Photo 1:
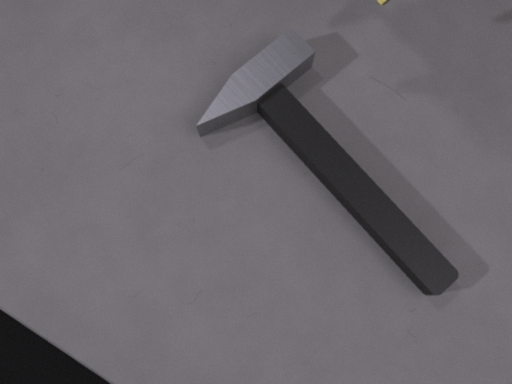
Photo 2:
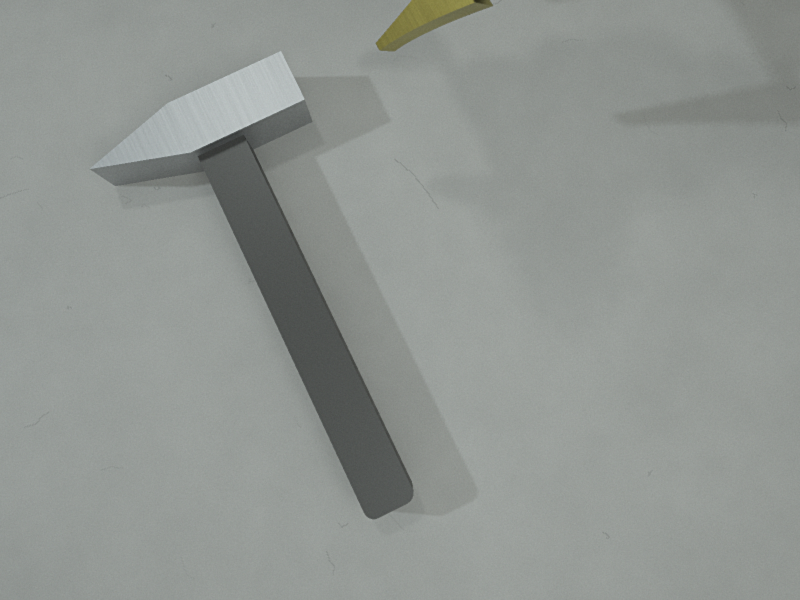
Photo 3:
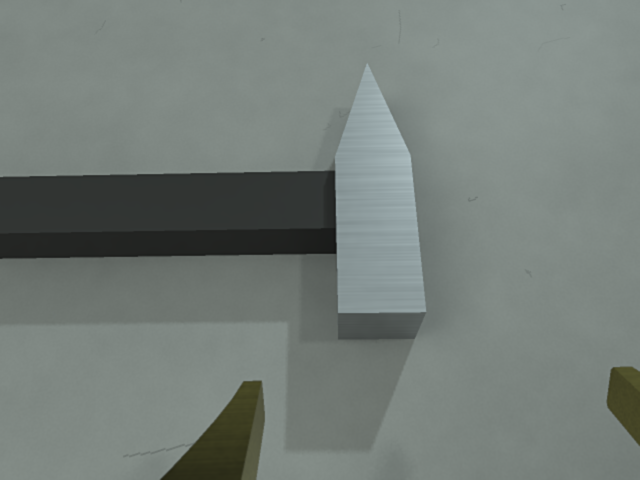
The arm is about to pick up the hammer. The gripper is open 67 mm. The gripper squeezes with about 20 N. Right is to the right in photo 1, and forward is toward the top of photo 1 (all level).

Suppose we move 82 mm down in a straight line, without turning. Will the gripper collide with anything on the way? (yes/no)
yes
